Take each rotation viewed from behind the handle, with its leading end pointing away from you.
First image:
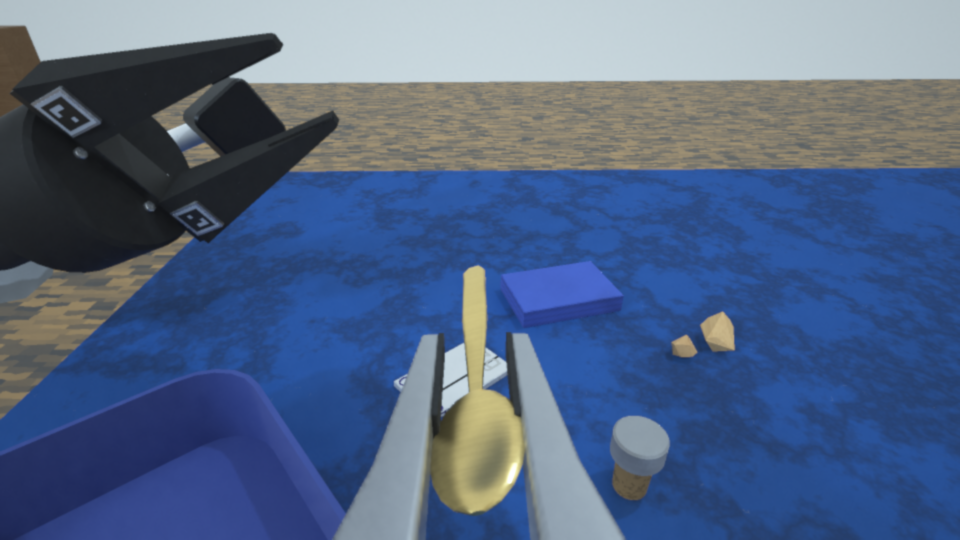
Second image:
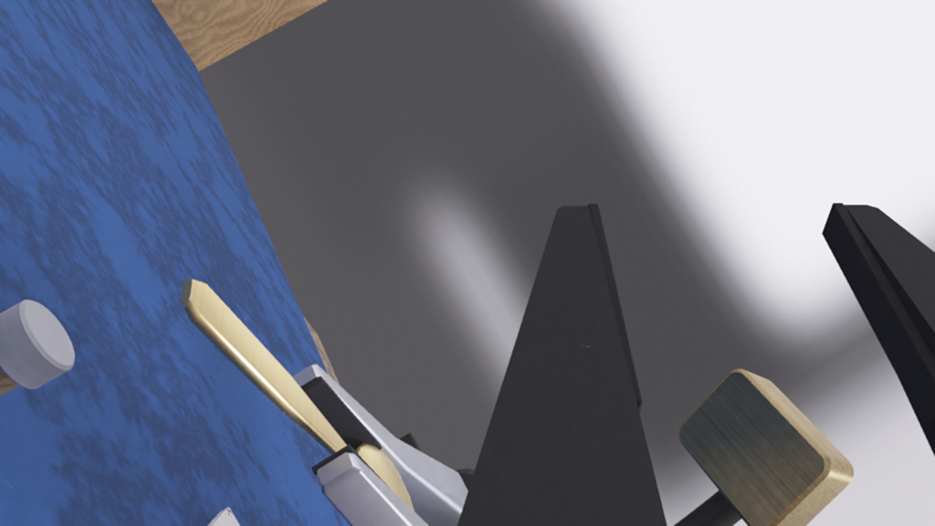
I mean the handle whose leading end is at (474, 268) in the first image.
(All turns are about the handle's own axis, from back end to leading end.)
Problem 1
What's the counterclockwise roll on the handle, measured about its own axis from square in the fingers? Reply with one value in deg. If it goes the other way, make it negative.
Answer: +18
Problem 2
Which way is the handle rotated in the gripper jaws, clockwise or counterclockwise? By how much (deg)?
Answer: Counterclockwise, 18 deg
